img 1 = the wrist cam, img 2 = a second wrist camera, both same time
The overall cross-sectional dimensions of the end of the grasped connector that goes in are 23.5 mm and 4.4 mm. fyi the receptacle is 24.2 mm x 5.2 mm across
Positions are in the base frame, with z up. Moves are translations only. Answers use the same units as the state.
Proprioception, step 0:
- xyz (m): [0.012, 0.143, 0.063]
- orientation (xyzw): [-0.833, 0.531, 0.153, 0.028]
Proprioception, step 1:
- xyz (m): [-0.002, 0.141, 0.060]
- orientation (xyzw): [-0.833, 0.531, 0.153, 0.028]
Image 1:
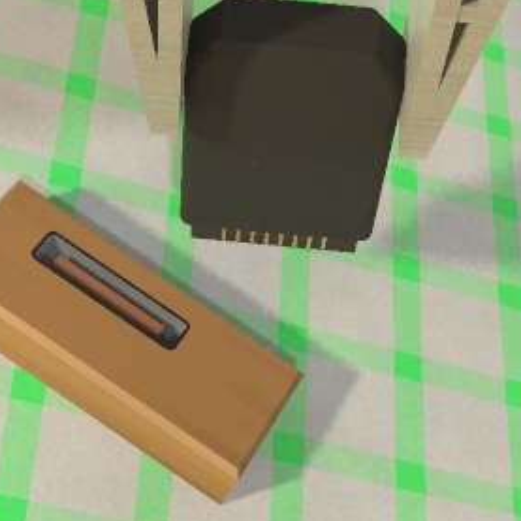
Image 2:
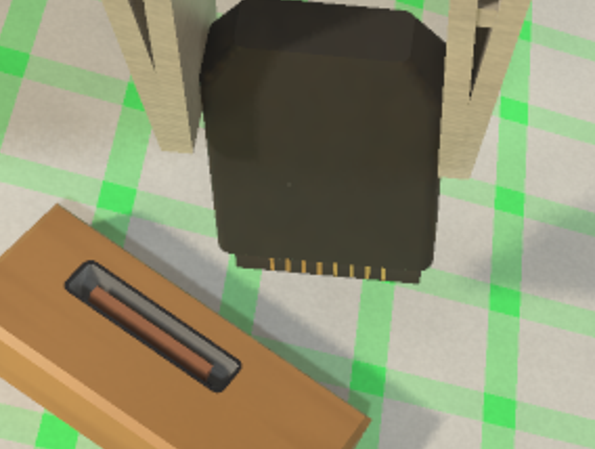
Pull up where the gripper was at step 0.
[0.012, 0.143, 0.063]

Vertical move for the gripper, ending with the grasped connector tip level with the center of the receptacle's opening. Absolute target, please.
[-0.002, 0.141, 0.042]
